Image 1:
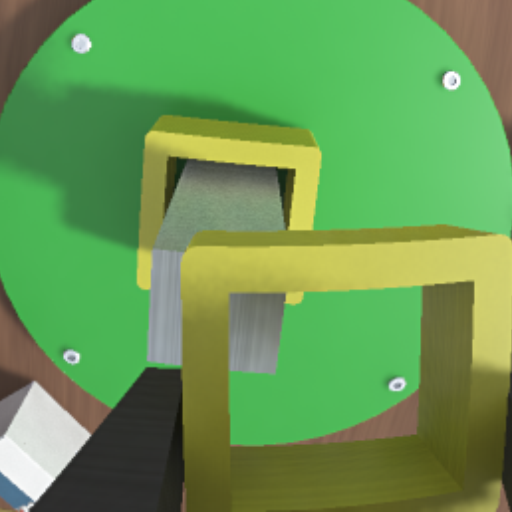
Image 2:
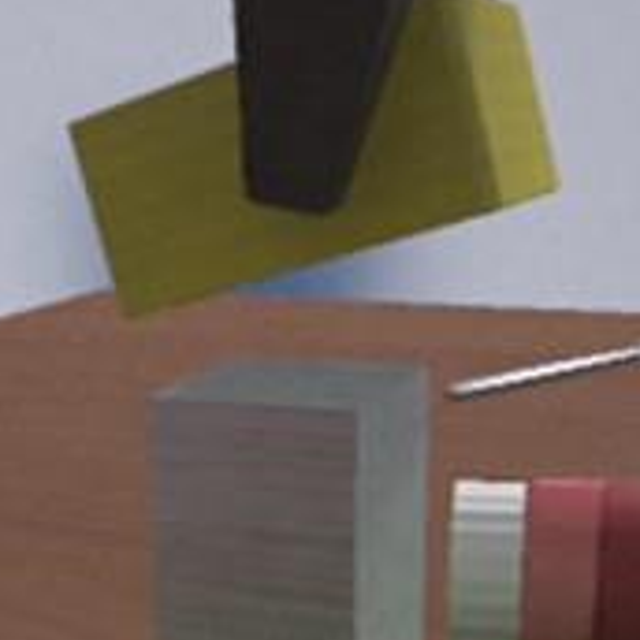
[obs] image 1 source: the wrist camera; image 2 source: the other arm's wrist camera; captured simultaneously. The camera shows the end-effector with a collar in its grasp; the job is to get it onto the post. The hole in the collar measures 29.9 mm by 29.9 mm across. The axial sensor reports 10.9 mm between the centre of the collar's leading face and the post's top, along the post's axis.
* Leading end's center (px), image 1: (326, 358)
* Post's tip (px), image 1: (215, 315)
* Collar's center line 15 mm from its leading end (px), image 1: (345, 389)
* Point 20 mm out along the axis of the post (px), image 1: (208, 382)
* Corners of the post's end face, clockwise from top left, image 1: (152, 248), (290, 262), (275, 373), (147, 361)
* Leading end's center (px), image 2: (351, 252)
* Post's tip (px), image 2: (290, 380)
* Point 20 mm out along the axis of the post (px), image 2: (289, 182)
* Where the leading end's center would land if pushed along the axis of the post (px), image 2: (350, 349)
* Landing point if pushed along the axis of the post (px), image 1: (319, 324)
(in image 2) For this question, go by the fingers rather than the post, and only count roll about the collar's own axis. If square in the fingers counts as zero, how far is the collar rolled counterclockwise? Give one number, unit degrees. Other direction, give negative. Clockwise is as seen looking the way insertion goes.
-1.1
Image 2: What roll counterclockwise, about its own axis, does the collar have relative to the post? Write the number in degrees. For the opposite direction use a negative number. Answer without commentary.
5.0
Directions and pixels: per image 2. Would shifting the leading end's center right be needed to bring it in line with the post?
No
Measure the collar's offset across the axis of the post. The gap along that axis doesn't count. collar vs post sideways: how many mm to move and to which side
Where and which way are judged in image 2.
6.5 mm, left
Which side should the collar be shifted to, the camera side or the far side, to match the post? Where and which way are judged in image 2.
The camera side, 16.2 mm.
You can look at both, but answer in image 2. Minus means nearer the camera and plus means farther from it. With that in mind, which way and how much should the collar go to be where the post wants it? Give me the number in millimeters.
-16.2 mm
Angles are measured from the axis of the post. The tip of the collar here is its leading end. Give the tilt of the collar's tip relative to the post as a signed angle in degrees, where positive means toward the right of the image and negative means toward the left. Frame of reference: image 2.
+14.8°
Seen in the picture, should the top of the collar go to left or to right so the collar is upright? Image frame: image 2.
right
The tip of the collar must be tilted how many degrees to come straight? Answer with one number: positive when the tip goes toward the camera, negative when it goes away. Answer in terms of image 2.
-6.9°
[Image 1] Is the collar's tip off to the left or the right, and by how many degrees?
The left, 3.3°
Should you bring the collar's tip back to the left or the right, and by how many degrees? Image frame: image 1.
The right, 3.3°
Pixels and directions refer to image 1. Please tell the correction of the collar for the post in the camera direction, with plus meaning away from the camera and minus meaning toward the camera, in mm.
-2.8 mm
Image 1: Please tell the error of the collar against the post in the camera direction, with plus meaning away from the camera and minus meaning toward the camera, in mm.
+2.8 mm
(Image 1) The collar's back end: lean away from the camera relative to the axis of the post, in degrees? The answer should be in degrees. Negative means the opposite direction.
-16.0
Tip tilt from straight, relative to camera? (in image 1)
16.0° away from the camera.
